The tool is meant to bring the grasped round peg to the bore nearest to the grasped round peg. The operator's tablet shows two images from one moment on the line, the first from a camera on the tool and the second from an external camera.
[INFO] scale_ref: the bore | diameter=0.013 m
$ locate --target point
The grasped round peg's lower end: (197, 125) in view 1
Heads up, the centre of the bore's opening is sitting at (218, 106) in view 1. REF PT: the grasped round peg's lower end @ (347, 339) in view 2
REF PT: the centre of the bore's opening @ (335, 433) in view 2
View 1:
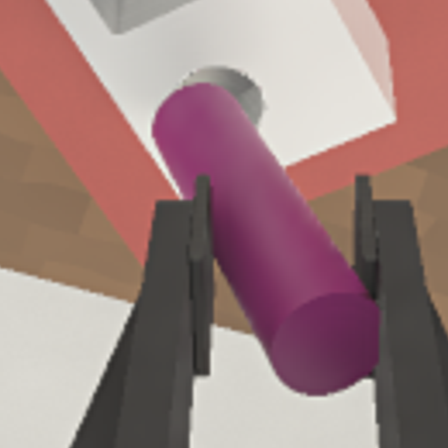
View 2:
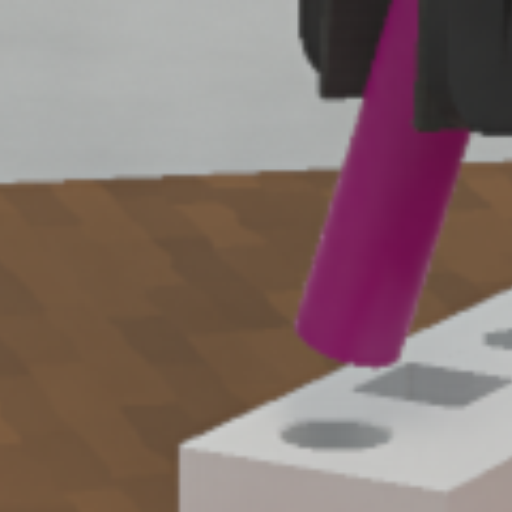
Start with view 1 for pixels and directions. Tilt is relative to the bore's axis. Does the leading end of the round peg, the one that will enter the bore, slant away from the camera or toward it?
away
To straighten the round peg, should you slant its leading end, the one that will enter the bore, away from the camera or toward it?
toward
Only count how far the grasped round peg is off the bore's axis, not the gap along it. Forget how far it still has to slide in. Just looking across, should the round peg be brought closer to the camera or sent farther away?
farther away
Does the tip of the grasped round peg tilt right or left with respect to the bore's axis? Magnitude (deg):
left, 17 degrees
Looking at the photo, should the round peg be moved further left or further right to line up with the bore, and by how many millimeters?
Further right, 3 mm
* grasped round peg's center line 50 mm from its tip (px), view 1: (315, 321)
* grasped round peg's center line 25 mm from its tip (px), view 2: (408, 145)
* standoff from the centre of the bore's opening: 10 mm
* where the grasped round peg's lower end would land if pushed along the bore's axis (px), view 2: (348, 424)
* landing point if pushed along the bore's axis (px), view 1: (200, 86)
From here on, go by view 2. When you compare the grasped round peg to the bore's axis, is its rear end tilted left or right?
right
